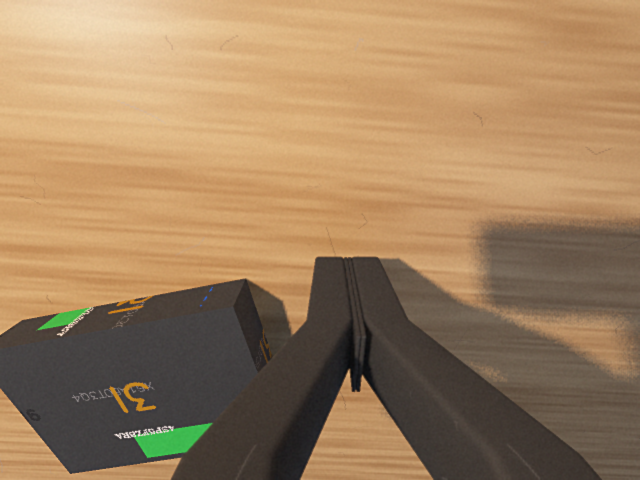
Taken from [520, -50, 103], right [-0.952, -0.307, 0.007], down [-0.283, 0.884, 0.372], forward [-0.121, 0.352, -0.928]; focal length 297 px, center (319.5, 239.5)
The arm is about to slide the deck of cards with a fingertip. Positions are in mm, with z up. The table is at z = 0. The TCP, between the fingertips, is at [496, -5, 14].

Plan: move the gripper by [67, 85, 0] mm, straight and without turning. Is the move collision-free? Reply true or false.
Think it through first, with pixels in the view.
Path of the gripper's tip: [346, 280] to [126, 408]
Height above the table: 14 mm to 14 mm
After 28 mm, a finger hits the deck of cards at [247, 349].
Answer: false
